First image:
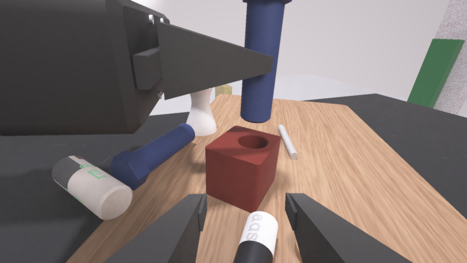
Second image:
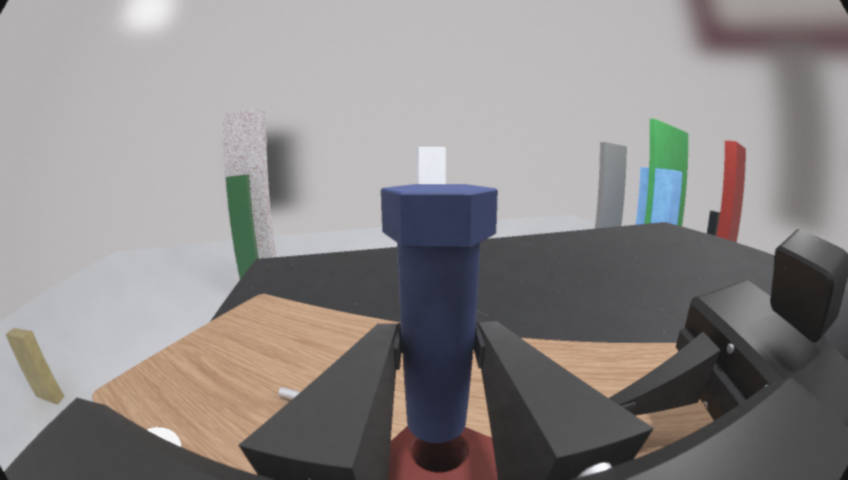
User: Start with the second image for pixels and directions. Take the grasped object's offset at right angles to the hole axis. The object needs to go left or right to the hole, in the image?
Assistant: Right
